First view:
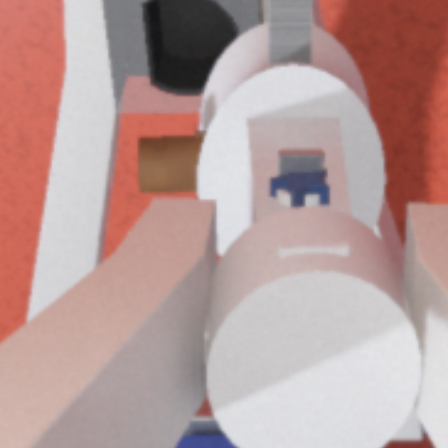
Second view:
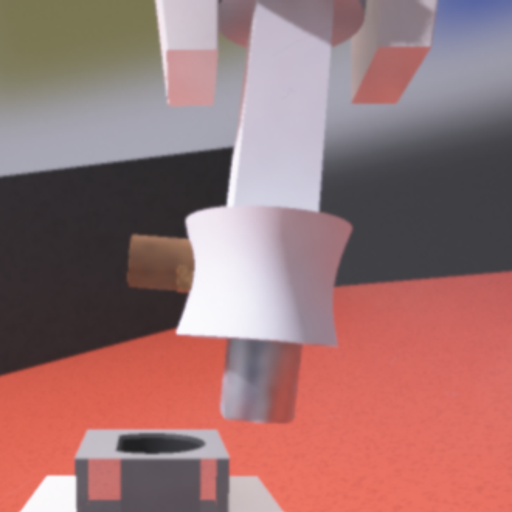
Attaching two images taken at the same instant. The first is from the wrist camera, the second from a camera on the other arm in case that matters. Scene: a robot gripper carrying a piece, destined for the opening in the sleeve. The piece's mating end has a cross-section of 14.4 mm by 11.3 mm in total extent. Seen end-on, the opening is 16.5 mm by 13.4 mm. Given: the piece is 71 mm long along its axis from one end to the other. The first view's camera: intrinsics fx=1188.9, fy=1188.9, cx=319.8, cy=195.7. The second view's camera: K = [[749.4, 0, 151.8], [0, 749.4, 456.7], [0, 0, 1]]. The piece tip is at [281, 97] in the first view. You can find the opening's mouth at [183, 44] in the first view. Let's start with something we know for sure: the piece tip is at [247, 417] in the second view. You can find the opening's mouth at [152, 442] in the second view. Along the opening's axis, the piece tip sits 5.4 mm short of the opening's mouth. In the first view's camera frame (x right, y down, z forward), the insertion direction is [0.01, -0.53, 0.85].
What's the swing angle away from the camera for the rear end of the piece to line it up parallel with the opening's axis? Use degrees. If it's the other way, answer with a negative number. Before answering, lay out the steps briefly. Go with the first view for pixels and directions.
Tip at [281, 97]
50 mm back along its center line: [301, 266]
If it were straight, that would be at [267, 292]
The difference has a component of 29.5 px closer to the camera
At about 6.95 px/mm, that's 29.5 / 6.95 = 4.2 mm
Its rear end leans asin(4.2 / 50) = 5° that way, so its tip points farther from the camera
So: +5

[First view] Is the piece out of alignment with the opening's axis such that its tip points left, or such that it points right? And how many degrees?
left, 4°

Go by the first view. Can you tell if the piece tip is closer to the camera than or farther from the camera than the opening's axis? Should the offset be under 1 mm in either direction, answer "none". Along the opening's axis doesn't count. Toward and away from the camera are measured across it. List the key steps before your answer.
The first view: tip at [281, 97], opening at [183, 44]
The second view: tip at [247, 417], opening at [152, 442]
Let g be the gap along the axis, d the offset away from the first view's camera, and s the offset to the right in the first view
s ≈ 16.1 mm
In the first view it looks 4.1 mm out along the axis: 0.43 g + 0.9 d - 0.09 s = 4.1
In the second view it looks 3.9 mm out along the axis: 0.98 g - 0.2 d - 0.04 s = 3.9
Solving: g = 5.4 mm, d = 3.6 mm
So: farther

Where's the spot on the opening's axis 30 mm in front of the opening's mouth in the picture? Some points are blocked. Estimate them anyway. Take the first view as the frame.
[160, 140]

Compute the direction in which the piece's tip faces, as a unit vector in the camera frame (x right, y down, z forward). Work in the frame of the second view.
[-0.08, 0.99, 0.15]

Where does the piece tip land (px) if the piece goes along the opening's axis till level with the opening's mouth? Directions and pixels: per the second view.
[246, 451]

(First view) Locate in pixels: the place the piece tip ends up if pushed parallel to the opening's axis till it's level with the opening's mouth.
[282, 81]

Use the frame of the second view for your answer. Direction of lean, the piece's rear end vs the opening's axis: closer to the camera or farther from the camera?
farther

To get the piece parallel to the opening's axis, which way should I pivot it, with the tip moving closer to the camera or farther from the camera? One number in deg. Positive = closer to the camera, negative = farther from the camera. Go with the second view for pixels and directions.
-4
